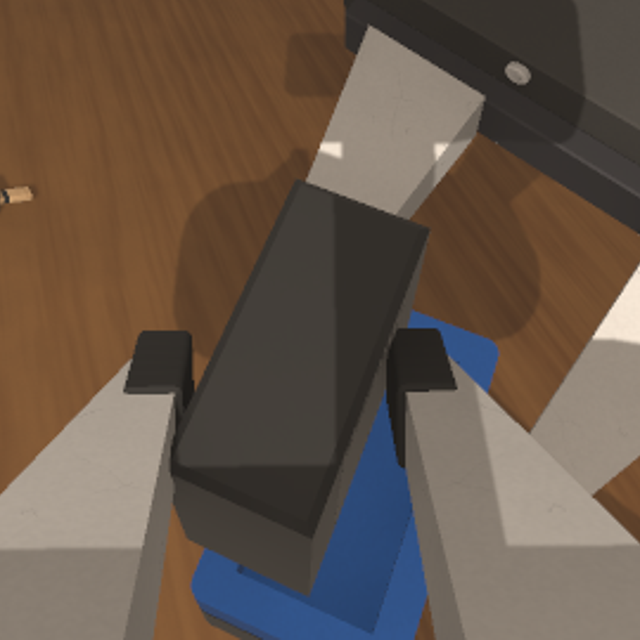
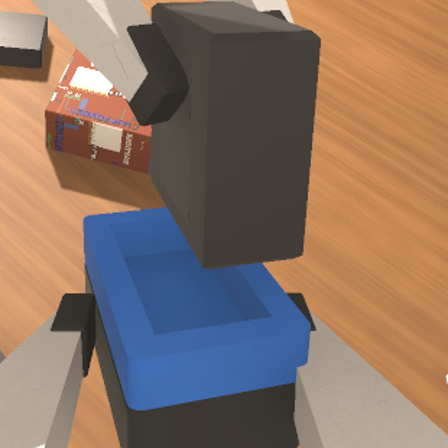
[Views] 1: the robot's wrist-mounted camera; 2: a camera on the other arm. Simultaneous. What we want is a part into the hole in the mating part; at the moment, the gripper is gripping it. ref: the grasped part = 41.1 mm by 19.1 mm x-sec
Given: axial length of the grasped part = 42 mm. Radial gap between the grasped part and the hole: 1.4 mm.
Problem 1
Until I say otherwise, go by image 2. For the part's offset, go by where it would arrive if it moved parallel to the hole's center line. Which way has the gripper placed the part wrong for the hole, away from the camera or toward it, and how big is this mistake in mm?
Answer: Away from the camera, 4.2 mm.

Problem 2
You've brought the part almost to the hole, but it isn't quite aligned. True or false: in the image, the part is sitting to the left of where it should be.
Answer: False

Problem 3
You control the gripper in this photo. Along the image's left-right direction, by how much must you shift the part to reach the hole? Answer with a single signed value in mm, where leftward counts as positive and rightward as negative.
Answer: +7.4 mm

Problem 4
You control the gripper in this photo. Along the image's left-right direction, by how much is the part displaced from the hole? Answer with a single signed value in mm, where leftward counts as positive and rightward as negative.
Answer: -7.4 mm

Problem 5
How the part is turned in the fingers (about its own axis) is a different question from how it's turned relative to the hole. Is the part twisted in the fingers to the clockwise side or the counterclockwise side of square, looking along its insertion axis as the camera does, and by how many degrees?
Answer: the clockwise side, 24 degrees
